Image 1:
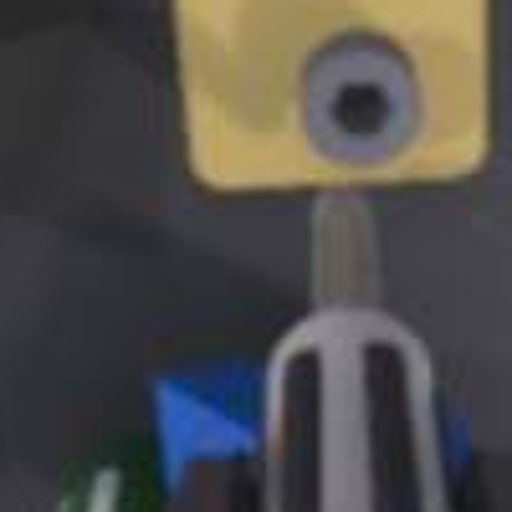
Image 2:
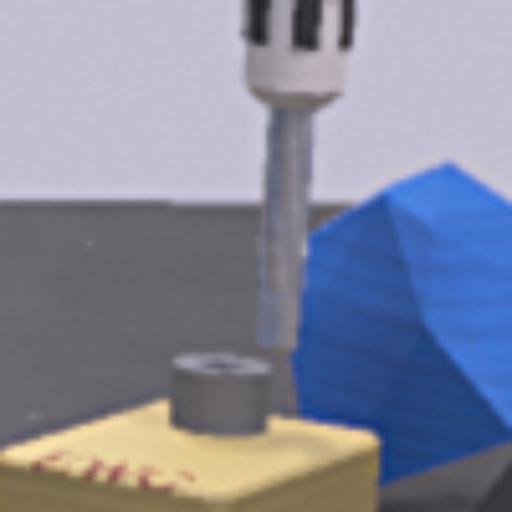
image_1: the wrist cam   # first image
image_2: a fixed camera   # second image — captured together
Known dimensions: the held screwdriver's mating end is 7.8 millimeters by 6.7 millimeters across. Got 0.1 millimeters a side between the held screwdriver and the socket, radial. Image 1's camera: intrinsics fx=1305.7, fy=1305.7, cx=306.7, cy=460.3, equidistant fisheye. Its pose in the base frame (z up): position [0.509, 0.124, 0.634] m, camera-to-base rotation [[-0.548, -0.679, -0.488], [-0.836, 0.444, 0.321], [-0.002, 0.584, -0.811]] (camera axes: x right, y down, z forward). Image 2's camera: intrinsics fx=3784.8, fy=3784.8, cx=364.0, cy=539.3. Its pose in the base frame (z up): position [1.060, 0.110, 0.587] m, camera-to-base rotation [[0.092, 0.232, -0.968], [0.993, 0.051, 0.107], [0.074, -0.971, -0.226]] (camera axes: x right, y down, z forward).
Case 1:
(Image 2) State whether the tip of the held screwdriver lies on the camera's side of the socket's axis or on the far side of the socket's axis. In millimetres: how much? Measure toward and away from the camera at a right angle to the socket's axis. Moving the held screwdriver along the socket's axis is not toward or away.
10 mm to the far side
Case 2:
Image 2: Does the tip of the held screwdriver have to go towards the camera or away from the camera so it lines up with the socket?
towards
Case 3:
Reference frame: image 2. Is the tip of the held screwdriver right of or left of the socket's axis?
right
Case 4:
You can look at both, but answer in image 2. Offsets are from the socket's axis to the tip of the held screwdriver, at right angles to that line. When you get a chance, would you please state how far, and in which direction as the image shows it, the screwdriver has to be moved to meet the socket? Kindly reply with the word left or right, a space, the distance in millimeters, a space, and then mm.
left 8 mm
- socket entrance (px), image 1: [361, 110]
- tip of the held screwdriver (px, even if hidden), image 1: [341, 206]
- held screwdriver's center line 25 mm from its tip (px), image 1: [345, 295]
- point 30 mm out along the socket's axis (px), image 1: [371, 206]
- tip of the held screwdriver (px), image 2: [275, 347]
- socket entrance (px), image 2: [222, 364]
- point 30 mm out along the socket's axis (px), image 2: [234, 181]
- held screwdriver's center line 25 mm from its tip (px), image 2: [286, 197]
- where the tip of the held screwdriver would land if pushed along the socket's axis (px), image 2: [275, 357]
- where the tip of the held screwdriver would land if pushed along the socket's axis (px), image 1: [341, 201]
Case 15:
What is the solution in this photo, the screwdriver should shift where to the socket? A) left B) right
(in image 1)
B
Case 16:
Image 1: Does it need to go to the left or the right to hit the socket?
right
